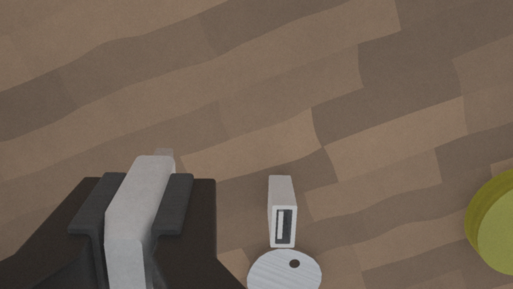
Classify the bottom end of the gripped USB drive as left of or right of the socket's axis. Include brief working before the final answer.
Leading end at (166, 167), socket at (283, 227)
Gap along the axis ≈ 1.0 mm
Pushed straight in, it lands at (166, 166)
Its miss has a component of 121.4 px left
Scale that way ≈ 3.48 px/mm
Offset = 121.4 / 3.48 = 34.9 mm
Answer: Left

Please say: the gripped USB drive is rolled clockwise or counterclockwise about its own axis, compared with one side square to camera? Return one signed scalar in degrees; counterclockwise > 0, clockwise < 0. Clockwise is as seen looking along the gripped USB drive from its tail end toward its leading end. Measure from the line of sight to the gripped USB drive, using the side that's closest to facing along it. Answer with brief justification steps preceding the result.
Across its leading end, its midline runs from (157, 167) to (174, 167)
Square to the camera, that would run from (158, 164) to (173, 170)
So it's rolled about 22° counterclockwise
Answer: 22

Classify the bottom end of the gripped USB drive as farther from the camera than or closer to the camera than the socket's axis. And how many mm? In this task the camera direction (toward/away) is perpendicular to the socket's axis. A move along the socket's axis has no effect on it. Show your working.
Leading end at (166, 167), socket at (283, 227)
Gap along the axis ≈ 1.0 mm
Pushed straight in, it lands at (166, 166)
Its miss has a component of 52.0 px closer to the camera
Scale that way ≈ 3.03 px/mm
Offset = 52.0 / 3.03 = 17.2 mm
Answer: 17.2 mm closer

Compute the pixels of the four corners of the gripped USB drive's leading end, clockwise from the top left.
(156, 147), (173, 147), (175, 187), (159, 186)

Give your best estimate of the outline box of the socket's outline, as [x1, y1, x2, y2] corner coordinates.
[274, 209, 292, 244]

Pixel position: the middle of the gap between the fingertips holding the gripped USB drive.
(151, 205)

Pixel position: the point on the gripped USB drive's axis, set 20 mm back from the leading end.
(150, 205)

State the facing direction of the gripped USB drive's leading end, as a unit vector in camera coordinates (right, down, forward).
[-0.02, -0.39, 0.92]

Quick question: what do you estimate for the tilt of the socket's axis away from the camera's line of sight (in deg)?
34

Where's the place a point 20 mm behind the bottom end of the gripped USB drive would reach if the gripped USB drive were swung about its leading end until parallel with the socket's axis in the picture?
(150, 205)
